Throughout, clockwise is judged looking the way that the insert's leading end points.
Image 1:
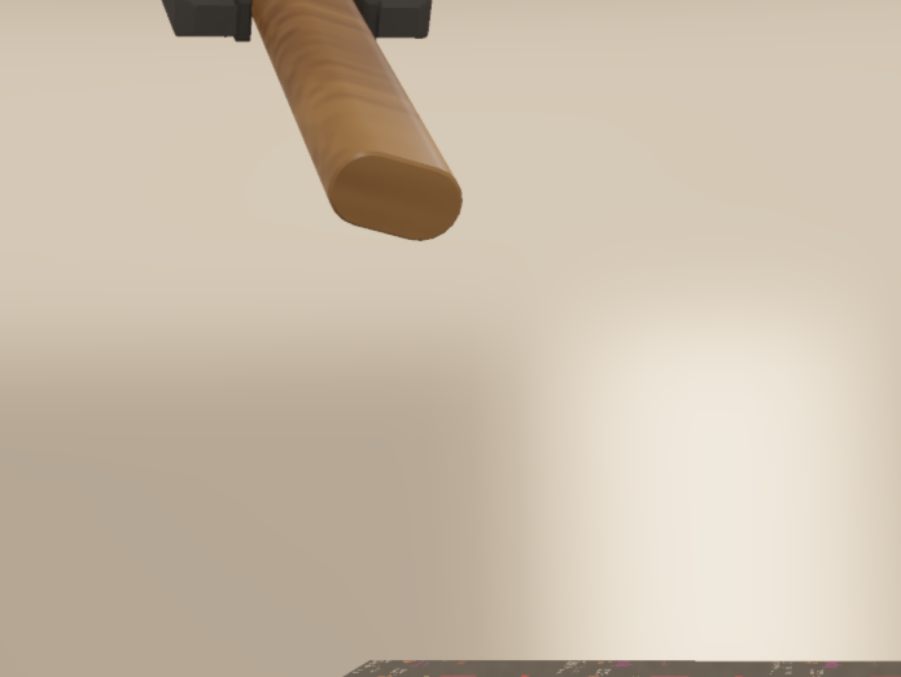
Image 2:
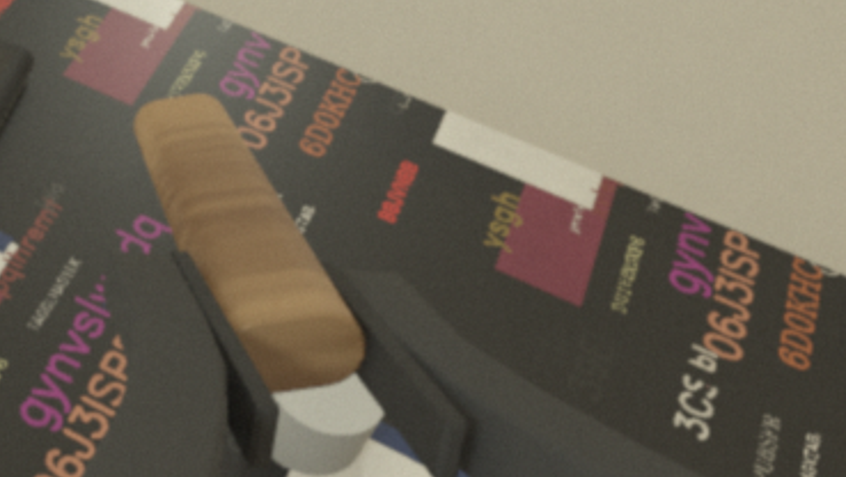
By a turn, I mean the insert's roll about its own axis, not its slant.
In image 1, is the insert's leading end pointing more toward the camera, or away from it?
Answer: toward
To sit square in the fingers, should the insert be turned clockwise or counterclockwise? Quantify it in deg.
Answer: clockwise, 16°
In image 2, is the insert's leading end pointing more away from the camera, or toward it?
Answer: away
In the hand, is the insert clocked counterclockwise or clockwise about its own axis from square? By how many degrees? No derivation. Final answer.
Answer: counterclockwise, 16°
